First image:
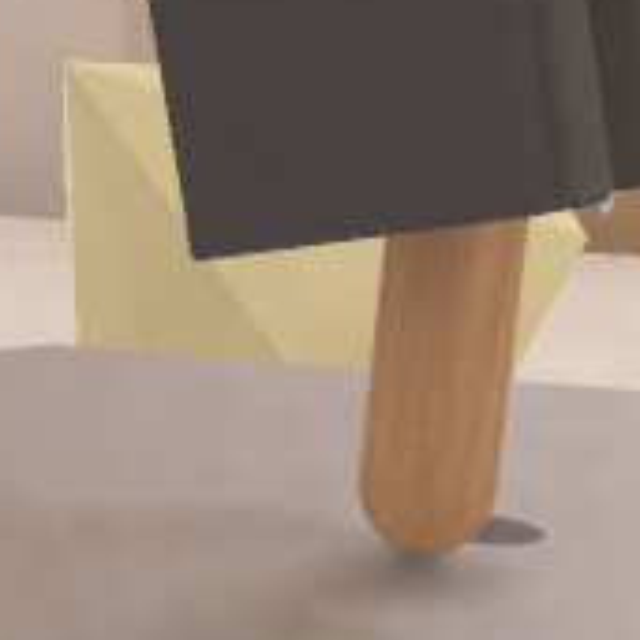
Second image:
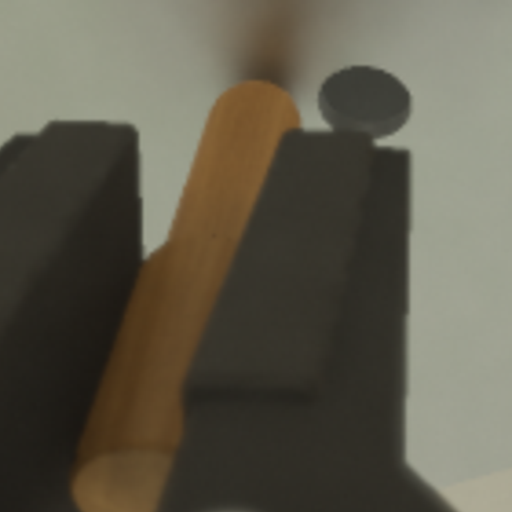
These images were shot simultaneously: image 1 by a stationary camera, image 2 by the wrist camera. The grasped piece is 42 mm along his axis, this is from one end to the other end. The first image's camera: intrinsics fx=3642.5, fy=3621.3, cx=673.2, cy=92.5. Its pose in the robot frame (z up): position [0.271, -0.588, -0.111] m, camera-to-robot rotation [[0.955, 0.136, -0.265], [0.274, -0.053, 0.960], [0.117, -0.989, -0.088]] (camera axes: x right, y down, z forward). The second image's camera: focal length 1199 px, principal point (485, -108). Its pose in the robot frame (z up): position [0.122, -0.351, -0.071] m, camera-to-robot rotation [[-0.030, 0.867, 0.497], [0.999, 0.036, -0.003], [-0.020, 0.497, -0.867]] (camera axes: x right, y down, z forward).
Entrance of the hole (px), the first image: (475, 528)
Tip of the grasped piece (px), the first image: (420, 551)
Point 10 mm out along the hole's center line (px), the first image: (492, 380)
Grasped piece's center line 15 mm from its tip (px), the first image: (446, 319)
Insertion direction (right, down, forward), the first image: [-0.12, 0.99, 0.09]
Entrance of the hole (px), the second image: (364, 103)
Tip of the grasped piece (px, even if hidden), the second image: (262, 98)
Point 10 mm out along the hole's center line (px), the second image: (352, 175)
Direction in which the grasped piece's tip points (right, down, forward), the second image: [0.02, -0.50, 0.87]
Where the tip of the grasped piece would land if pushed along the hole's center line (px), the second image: (262, 97)
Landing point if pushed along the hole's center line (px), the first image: (420, 553)
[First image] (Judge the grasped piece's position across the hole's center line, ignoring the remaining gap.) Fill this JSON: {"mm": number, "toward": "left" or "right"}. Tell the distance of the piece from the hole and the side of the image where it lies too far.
{"mm": 3.4, "toward": "left"}
